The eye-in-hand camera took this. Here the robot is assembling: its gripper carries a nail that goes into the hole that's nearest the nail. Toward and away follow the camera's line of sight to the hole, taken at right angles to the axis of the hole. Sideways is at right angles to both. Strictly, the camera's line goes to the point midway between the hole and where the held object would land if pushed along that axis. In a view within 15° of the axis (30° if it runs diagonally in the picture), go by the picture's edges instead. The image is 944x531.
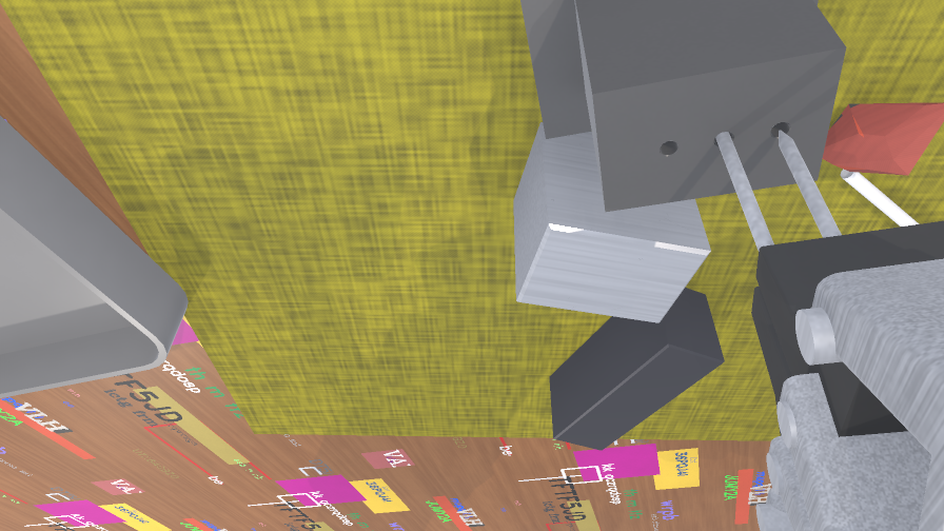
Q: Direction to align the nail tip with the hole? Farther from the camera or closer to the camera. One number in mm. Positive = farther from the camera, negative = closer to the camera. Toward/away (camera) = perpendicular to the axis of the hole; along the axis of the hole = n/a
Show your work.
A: Tip at (779, 130), hole at (780, 130)
Gap along the axis ≈ 0.2 mm
Pushed straight in, it lands at (779, 130)
Its miss has a component of 0.6 px closer to the camera
Scale that way ≈ 4.8 px/mm
Offset = 0.6 / 4.8 = 0.1 mm
Answer: 0.1
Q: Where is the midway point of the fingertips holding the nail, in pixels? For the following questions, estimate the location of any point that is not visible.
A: (843, 271)
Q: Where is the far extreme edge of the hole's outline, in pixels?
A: (783, 136)
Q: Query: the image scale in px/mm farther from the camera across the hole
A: 4.8
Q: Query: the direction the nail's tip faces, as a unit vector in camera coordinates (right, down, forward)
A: [0.03, -0.74, 0.67]
